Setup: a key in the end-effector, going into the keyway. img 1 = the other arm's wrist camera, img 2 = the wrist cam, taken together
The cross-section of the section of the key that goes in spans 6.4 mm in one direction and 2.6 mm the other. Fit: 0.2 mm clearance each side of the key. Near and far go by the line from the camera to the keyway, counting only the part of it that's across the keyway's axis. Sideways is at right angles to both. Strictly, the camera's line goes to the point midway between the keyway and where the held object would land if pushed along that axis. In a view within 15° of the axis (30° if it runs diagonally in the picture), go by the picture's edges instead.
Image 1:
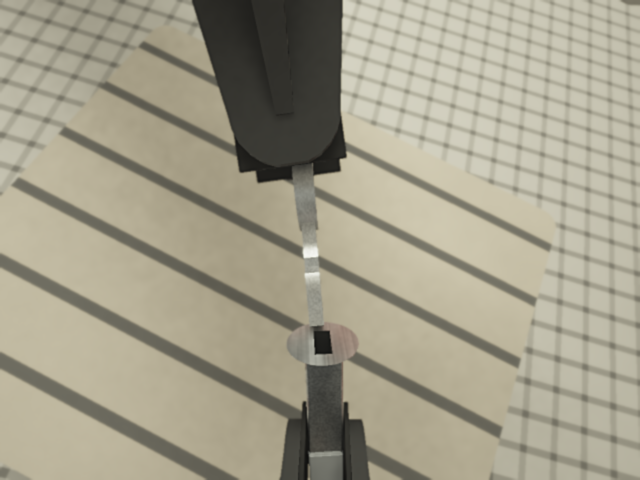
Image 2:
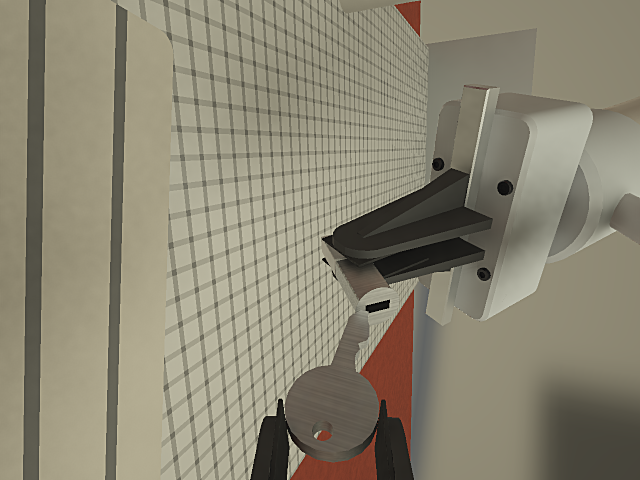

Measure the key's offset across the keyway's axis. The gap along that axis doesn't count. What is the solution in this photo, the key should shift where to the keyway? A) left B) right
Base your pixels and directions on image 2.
B
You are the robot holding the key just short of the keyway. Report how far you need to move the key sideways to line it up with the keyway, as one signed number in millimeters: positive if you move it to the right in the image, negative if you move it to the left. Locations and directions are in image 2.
+3.9 mm
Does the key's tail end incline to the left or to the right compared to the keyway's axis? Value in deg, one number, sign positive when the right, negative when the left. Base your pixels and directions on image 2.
-33
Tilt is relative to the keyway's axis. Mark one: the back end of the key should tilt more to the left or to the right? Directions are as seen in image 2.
right
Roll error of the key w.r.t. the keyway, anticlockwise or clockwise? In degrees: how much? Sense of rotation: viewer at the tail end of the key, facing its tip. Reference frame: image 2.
Clockwise, 2°
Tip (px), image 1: (316, 326)
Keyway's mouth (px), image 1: (322, 342)
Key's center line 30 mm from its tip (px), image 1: (304, 173)
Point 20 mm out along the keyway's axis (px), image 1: (320, 232)
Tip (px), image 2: (364, 314)
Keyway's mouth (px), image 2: (377, 306)
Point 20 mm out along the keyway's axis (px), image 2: (414, 364)
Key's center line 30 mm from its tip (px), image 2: (328, 418)
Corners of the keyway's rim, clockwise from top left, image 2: (365, 305), (389, 299), (389, 308), (365, 314)
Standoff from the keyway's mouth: 0.7 mm
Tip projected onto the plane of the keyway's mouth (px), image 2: (363, 312)
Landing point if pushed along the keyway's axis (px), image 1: (317, 329)
